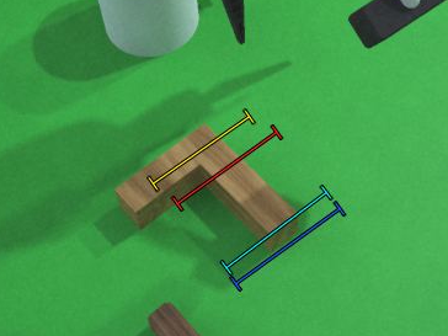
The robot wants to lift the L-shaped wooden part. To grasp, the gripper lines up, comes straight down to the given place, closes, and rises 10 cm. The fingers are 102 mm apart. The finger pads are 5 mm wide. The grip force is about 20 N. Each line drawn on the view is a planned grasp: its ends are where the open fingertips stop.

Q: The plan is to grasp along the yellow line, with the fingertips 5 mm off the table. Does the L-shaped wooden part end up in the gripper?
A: No
